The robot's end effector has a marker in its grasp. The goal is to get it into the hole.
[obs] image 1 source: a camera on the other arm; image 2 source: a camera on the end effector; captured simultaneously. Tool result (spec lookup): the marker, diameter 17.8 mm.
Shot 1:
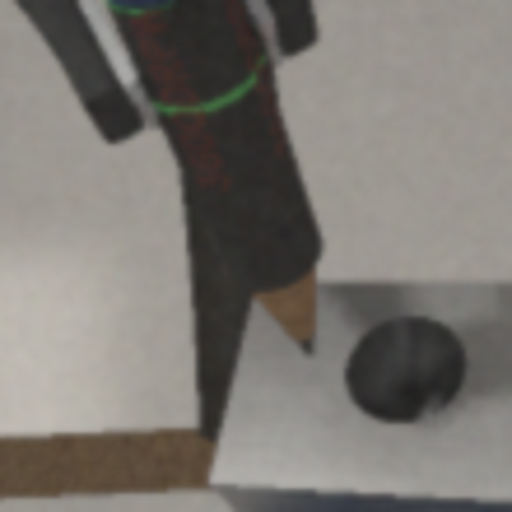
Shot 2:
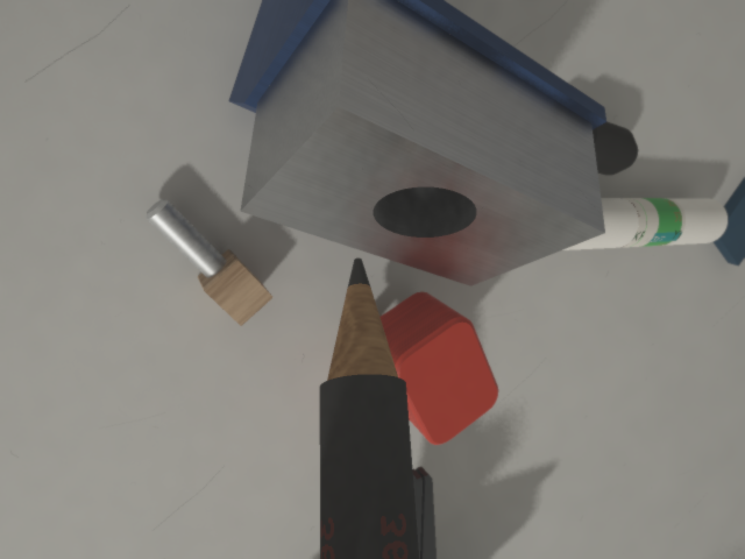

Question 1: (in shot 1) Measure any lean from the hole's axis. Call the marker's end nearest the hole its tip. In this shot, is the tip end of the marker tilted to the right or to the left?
It's tilted to the left.
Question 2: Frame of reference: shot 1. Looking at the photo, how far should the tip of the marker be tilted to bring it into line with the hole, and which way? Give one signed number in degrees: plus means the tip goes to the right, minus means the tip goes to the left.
5°
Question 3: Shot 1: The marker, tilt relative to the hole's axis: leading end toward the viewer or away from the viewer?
toward
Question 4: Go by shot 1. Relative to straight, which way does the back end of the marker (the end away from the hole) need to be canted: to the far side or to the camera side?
Camera side
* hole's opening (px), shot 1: (405, 368)
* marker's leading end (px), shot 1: (310, 352)
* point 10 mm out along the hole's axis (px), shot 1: (394, 342)
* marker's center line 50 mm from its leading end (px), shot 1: (239, 166)
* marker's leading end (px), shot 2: (357, 259)
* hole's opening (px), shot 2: (424, 214)
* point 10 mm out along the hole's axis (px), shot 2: (424, 251)
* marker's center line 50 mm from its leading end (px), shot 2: (367, 495)
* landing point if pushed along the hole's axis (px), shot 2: (361, 203)
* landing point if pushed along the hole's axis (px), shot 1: (330, 389)
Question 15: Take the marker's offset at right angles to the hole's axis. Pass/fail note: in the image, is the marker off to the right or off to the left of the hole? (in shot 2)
Off to the left
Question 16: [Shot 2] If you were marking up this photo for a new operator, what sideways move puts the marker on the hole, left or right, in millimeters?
Right, 15 mm
